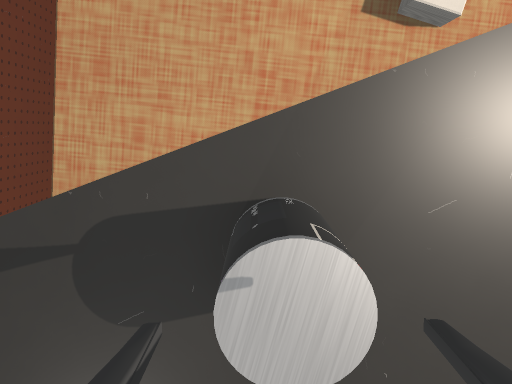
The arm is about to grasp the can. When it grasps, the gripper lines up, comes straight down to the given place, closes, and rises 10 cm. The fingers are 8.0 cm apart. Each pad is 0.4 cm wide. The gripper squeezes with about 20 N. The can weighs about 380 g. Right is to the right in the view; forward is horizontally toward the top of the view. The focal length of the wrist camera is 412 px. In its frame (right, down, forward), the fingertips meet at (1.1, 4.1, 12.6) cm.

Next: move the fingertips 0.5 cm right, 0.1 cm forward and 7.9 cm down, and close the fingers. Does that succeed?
No.
